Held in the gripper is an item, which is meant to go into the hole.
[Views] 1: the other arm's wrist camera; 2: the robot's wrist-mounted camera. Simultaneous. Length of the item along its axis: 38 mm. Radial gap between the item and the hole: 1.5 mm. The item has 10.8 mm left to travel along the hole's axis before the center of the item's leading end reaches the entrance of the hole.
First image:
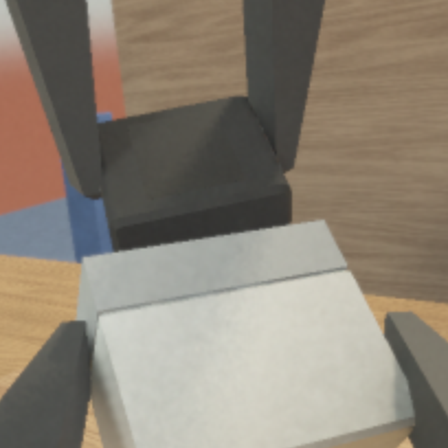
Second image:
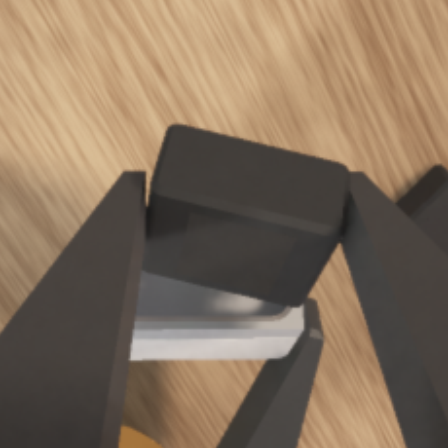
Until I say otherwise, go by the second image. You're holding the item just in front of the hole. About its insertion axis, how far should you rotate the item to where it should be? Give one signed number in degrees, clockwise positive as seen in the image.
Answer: -12°
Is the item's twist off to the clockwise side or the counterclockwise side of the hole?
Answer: clockwise
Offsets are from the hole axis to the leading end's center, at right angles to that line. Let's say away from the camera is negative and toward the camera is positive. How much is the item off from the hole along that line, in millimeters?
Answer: -1.0 mm
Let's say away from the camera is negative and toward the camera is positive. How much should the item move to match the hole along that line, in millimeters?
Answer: +1.0 mm
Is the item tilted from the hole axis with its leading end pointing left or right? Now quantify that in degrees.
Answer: left, 6°
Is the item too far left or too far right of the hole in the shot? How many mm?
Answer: Right, 5.4 mm
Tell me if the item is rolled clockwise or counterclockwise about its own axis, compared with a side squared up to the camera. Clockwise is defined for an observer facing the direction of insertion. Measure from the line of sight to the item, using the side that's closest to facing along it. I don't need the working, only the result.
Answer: counterclockwise
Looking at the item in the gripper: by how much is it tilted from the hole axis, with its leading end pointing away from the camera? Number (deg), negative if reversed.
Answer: -10
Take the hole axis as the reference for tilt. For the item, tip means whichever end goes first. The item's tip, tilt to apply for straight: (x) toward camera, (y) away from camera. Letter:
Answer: y
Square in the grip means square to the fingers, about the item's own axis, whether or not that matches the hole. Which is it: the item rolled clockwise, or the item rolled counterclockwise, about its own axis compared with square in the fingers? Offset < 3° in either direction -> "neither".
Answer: clockwise
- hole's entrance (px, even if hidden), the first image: (196, 279)
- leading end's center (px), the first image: (204, 236)
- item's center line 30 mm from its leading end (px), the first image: (177, 153)
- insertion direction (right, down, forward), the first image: [0.30, 0.77, -0.57]
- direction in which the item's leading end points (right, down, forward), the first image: [0.21, 0.66, -0.72]
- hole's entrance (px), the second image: (203, 272)
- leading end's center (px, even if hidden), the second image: (226, 258)
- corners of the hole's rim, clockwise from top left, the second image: (120, 231), (284, 231), (289, 314), (115, 315)
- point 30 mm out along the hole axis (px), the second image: (204, 234)
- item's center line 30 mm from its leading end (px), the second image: (248, 193)
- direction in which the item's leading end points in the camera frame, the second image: [-0.17, 0.64, 0.75]
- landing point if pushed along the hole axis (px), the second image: (224, 270)
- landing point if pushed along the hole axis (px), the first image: (220, 275)
